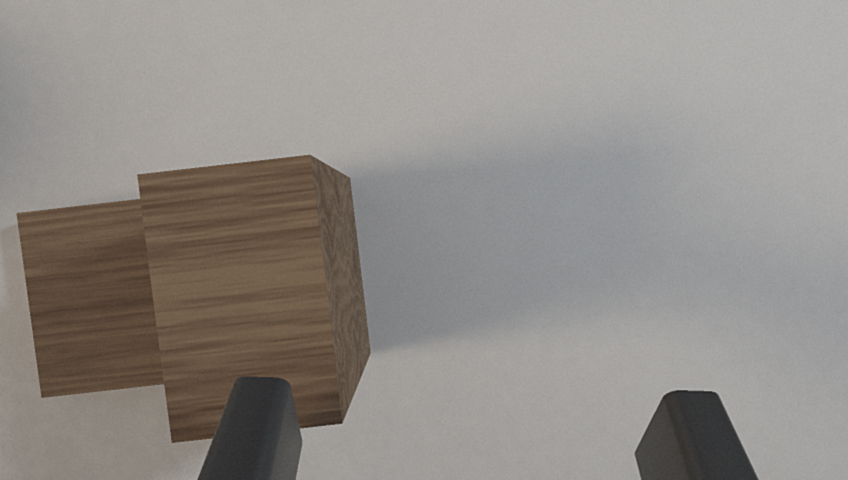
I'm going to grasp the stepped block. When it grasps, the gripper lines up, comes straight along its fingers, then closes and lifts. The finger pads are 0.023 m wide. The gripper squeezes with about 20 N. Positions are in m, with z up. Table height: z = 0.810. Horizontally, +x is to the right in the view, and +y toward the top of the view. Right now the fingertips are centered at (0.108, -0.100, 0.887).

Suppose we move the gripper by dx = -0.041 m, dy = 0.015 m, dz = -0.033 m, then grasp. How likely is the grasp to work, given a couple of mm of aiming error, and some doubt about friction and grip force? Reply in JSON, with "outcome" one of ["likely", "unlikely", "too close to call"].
{"outcome": "likely"}

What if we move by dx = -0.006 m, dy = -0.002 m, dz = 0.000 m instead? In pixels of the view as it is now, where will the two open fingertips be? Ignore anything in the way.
(263, 424) and (613, 435)
